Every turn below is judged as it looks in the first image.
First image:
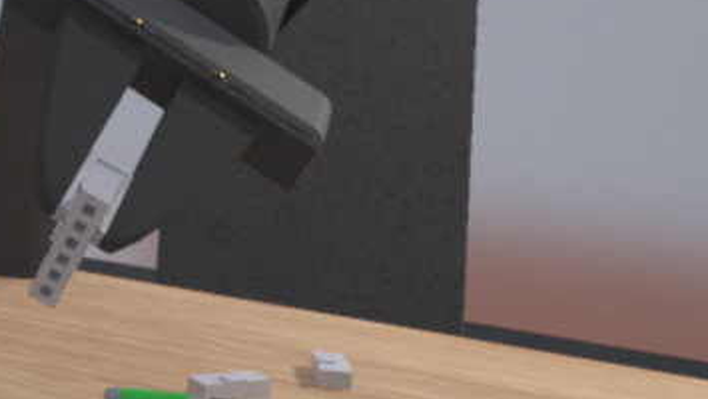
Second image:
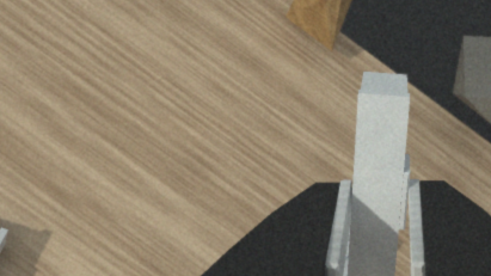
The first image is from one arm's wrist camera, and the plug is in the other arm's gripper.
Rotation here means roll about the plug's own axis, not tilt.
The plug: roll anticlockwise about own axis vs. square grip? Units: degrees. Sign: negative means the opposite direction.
5
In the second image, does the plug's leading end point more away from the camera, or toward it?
away
